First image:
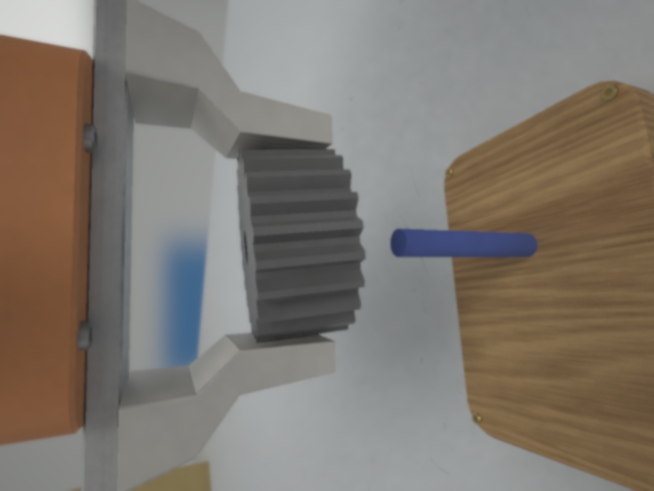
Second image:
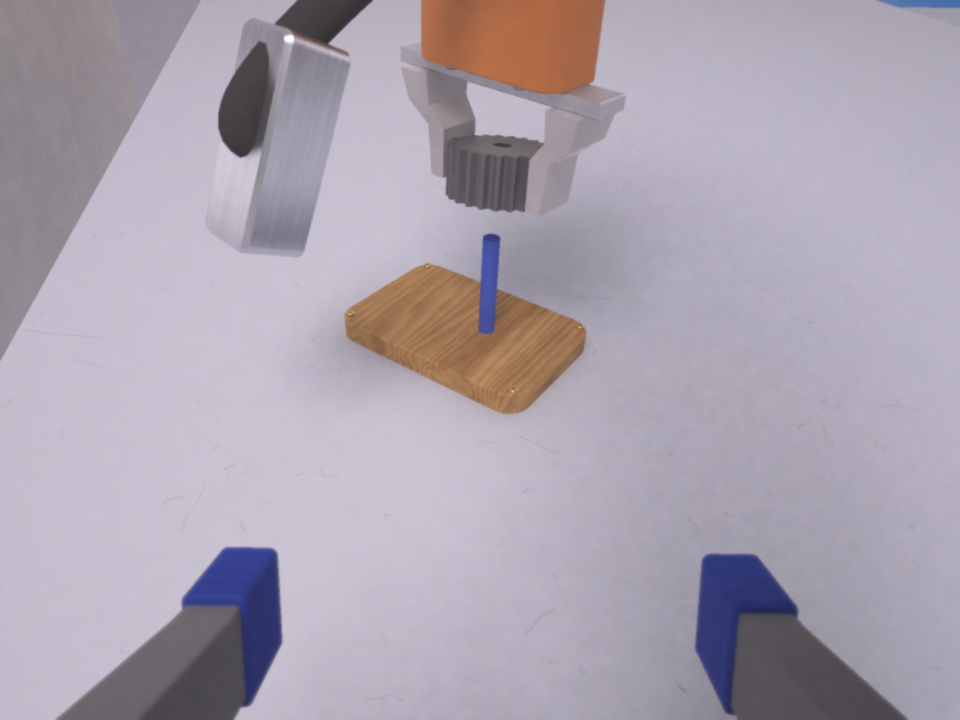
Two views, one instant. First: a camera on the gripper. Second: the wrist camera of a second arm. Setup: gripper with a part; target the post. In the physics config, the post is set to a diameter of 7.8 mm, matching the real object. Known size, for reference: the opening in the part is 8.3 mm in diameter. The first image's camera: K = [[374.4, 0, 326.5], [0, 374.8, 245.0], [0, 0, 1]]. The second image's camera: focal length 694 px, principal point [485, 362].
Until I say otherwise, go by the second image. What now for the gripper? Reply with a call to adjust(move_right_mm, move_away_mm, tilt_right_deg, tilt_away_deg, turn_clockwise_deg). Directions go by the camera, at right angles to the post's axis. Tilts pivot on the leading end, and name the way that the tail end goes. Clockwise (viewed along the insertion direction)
adjust(-1.9, -1.5, -1, -9, 0)

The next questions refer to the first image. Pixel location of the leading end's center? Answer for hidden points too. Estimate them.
[331, 240]

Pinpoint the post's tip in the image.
[398, 242]

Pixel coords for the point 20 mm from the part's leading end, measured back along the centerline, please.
[252, 246]

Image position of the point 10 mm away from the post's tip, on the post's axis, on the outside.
[365, 242]

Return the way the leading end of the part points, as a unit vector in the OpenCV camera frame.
[0.96, -0.08, 0.28]

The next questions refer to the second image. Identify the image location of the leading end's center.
[498, 196]

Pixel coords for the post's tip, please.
[491, 237]

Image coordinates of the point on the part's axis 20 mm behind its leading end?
[502, 149]

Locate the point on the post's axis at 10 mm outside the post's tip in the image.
[492, 217]

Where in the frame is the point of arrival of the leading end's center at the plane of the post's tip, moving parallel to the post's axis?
[496, 236]

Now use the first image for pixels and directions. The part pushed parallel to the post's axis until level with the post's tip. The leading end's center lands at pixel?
[393, 241]
